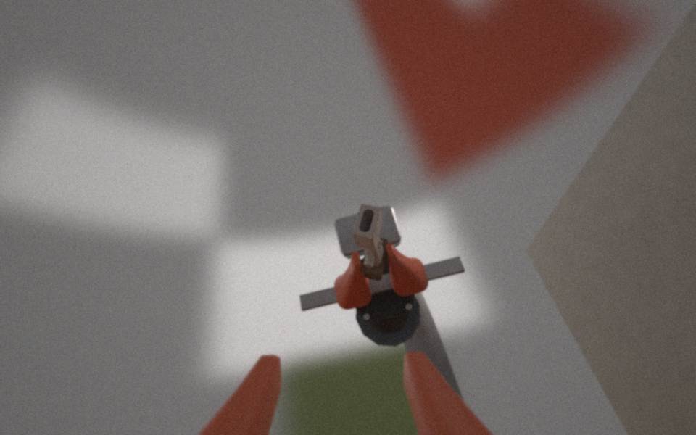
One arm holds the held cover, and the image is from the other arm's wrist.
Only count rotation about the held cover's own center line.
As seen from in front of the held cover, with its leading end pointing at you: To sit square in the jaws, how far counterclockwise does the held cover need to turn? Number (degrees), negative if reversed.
28
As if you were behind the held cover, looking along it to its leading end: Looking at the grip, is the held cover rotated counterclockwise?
Yes
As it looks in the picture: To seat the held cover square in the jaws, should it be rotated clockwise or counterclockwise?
Counterclockwise
